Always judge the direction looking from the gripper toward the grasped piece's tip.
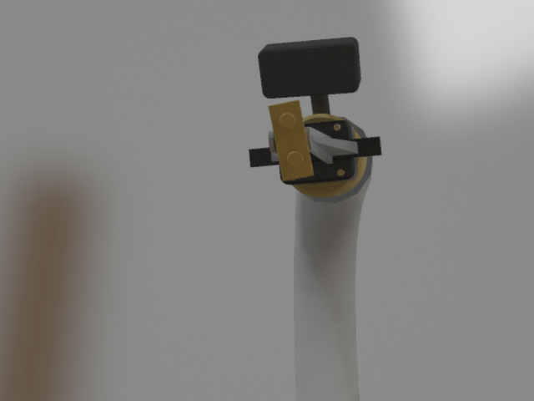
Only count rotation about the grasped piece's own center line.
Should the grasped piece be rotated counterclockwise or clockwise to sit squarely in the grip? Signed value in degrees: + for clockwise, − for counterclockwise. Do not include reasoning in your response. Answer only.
-6
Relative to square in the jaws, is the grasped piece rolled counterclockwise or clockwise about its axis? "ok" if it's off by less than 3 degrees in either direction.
Clockwise
